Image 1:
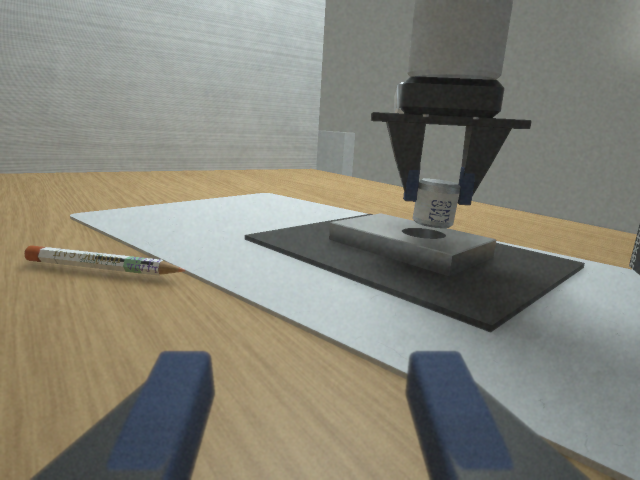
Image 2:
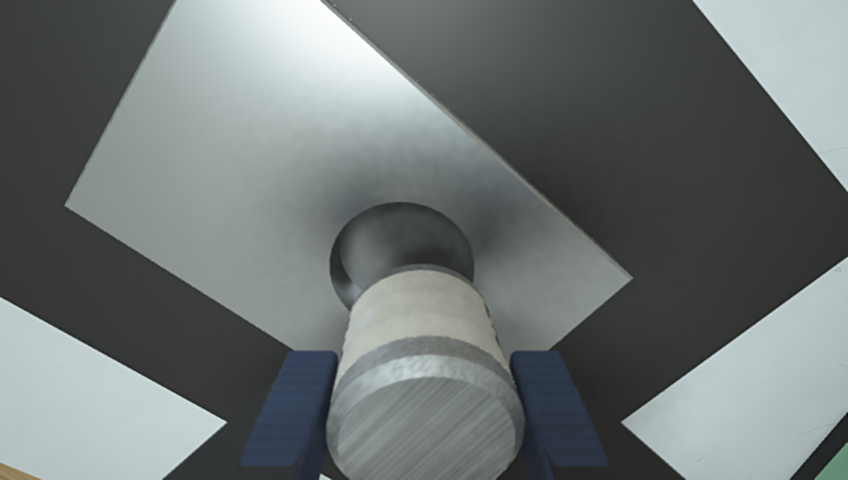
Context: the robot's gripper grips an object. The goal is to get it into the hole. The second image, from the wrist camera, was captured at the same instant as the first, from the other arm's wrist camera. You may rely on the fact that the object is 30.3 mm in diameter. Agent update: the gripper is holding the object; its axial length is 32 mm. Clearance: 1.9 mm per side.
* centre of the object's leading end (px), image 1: (432,223)
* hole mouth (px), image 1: (423,233)
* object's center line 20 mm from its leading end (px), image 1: (436,197)
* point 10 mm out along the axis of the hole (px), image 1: (425,220)
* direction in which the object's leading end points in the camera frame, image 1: [-0.10, 0.96, 0.26]
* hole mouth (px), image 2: (402,271)
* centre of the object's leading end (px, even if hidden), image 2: (419,321)
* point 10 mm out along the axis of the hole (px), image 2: (399,292)
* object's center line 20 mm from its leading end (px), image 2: (423,386)
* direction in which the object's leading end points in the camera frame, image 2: [-0.05, -0.39, 0.92]
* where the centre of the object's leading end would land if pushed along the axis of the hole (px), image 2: (419,299)
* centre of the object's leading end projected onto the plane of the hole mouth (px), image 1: (430,235)
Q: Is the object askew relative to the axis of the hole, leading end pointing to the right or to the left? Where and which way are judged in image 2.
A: left
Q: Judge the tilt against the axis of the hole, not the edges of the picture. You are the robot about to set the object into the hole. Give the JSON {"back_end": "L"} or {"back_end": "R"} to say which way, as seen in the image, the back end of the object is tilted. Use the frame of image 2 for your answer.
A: {"back_end": "R"}
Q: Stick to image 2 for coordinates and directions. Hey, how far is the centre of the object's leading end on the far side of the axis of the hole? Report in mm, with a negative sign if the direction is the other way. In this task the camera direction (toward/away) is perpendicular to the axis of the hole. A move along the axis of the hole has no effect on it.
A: +7.3
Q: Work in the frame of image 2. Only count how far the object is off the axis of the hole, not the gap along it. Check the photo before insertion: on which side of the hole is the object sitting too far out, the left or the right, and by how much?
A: The right, 4.6 mm
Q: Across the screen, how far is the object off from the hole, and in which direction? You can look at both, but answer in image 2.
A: 4.6 mm to the right
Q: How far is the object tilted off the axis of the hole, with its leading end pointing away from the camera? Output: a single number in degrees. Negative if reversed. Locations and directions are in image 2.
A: 0
